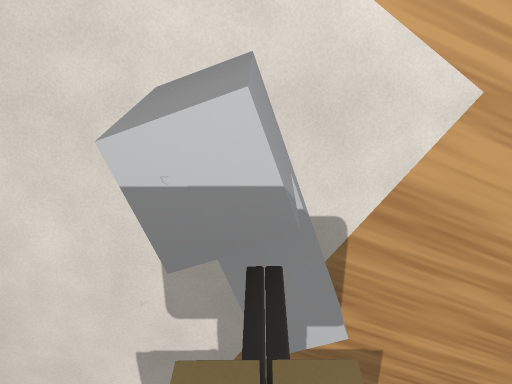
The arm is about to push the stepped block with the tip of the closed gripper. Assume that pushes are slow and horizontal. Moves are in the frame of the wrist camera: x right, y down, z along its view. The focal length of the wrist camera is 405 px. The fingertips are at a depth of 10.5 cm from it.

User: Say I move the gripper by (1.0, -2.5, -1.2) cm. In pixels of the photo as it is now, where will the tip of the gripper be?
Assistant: (311, 203)

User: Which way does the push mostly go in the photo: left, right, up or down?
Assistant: up

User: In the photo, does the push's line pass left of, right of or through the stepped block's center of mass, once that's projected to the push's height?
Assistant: Right of it

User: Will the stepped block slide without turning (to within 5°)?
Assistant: No.

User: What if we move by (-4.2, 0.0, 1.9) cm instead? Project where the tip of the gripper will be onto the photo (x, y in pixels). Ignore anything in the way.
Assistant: (127, 281)
